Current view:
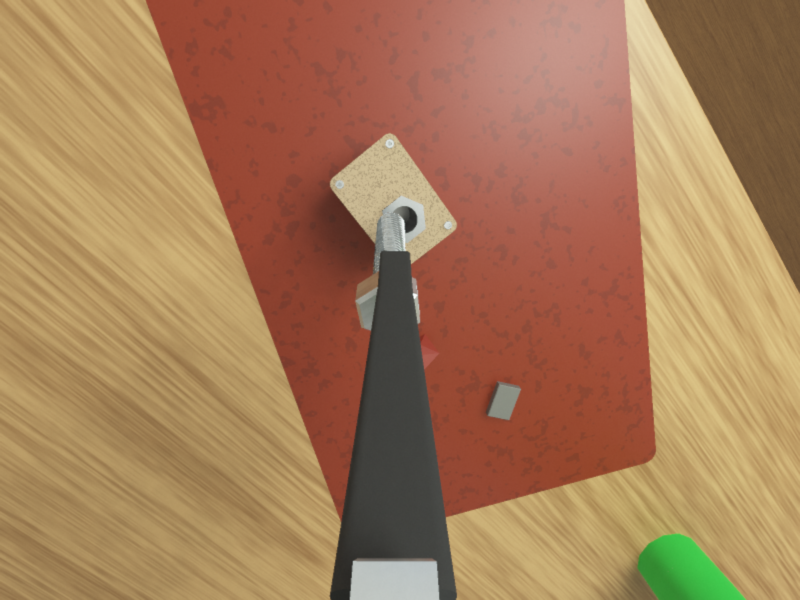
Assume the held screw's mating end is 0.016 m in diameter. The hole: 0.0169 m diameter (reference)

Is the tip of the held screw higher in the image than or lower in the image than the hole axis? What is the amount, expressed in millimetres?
Lower, 0.8 mm
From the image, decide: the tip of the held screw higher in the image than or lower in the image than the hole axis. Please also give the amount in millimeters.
Lower, 0.8 mm
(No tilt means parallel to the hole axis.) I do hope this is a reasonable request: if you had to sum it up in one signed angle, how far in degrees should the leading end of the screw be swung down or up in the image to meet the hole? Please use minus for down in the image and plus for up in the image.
-20.7°
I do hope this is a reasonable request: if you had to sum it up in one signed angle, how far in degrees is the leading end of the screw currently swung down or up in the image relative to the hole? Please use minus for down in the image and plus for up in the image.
+20.7°
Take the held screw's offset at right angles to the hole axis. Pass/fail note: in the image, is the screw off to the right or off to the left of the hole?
Off to the left
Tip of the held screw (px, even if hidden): (390, 224)
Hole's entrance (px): (404, 219)
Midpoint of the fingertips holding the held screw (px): (394, 296)
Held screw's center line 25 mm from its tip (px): (390, 246)
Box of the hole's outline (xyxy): [390, 205, 417, 233]
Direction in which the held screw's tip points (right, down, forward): [-0.01, -0.60, 0.80]
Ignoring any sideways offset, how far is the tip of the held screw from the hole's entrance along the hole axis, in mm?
Hard to tell from nearly end-on: probably 16 to 43 mm. A side view would help.
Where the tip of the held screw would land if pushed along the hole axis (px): (388, 221)
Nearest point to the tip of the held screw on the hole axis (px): (407, 222)
